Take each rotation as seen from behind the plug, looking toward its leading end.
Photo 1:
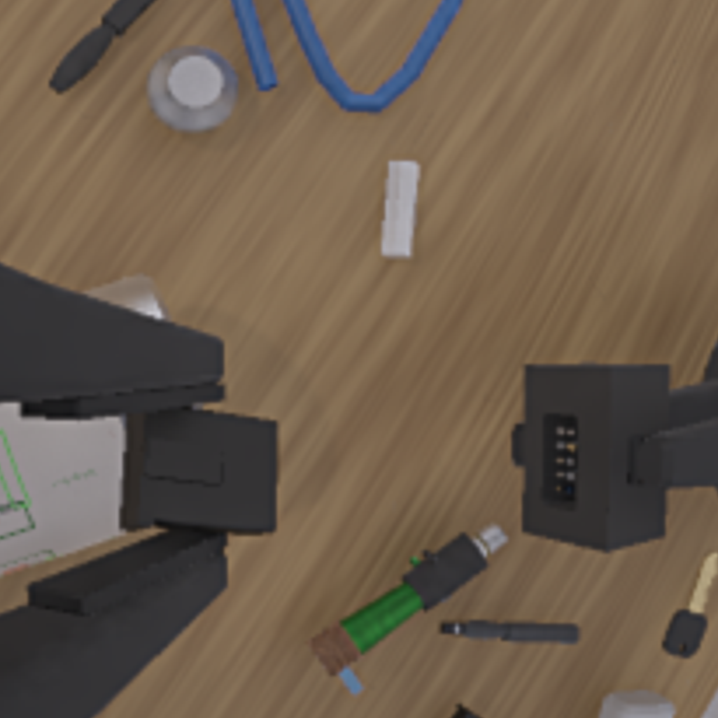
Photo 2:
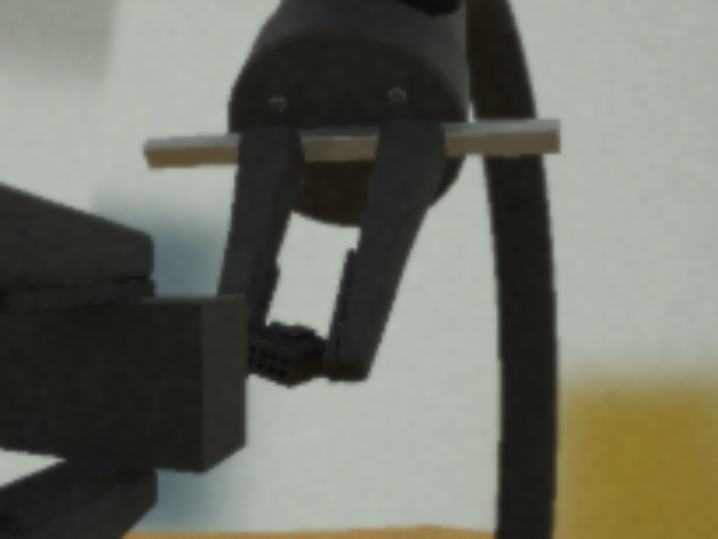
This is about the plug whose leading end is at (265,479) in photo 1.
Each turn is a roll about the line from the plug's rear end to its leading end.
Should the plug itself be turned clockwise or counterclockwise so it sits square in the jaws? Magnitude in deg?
16 deg clockwise
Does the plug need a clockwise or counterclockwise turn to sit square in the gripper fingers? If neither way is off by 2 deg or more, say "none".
clockwise
